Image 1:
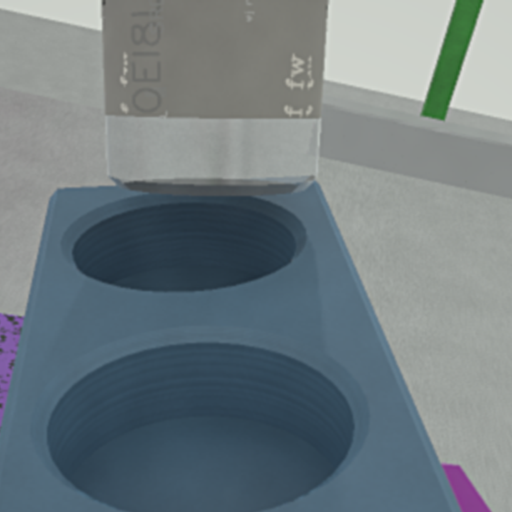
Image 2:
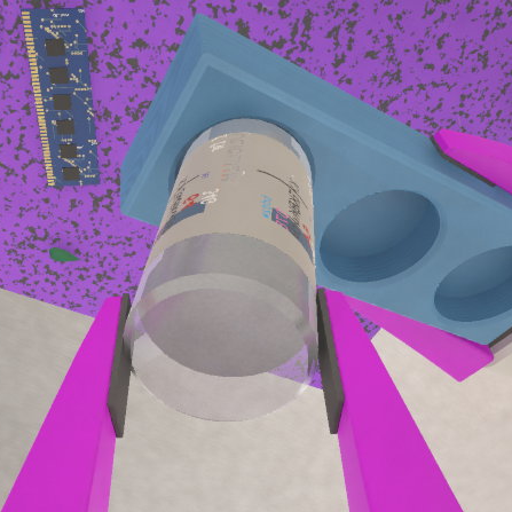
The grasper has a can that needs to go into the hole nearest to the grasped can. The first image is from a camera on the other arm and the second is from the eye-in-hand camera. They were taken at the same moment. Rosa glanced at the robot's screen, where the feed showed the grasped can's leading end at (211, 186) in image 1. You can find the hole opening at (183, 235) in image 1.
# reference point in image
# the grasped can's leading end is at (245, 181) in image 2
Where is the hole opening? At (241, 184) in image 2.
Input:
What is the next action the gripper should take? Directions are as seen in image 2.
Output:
Tilt the can's rear end 9.1° to the right and 12.5° away from the viewer, pivoting on its leading end. Shift the can 6.9 mm away from the viewer. Then guide it straight in.
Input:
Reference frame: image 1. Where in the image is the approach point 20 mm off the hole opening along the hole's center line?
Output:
(178, 130)
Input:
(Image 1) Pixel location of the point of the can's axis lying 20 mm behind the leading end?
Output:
(213, 71)
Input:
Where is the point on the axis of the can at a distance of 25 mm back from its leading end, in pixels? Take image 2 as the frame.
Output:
(239, 221)
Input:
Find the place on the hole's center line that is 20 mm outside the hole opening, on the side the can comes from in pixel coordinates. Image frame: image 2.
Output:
(249, 224)
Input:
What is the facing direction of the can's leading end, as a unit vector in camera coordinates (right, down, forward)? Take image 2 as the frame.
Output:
[0.12, -0.65, 0.75]
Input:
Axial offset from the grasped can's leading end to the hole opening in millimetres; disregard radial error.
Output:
8.1 mm
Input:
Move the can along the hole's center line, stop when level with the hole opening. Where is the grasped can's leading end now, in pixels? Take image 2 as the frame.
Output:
(242, 166)
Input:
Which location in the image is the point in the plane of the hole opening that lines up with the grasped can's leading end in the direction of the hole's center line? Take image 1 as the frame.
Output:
(212, 226)
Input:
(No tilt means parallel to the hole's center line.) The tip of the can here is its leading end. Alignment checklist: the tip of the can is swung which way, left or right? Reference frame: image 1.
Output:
left
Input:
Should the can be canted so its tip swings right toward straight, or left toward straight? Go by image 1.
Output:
Right
